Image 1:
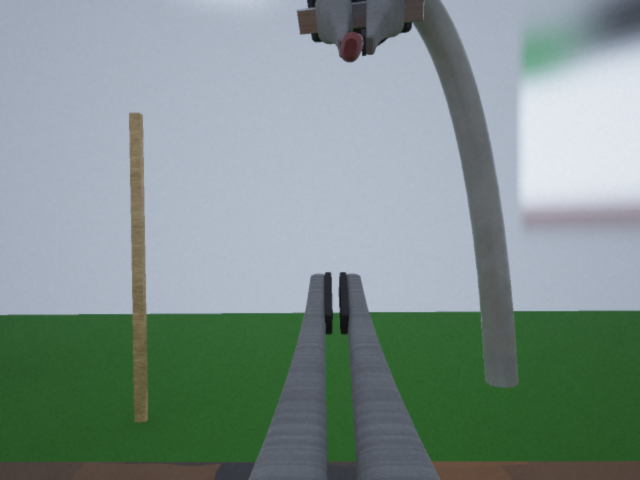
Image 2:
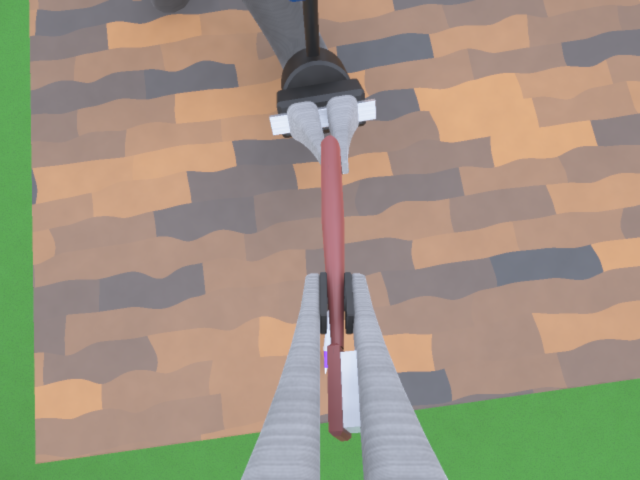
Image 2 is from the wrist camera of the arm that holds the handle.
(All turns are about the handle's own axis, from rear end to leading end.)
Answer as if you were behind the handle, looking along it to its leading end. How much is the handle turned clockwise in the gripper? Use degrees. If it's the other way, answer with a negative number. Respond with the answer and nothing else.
-16

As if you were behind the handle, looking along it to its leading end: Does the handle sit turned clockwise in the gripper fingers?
no
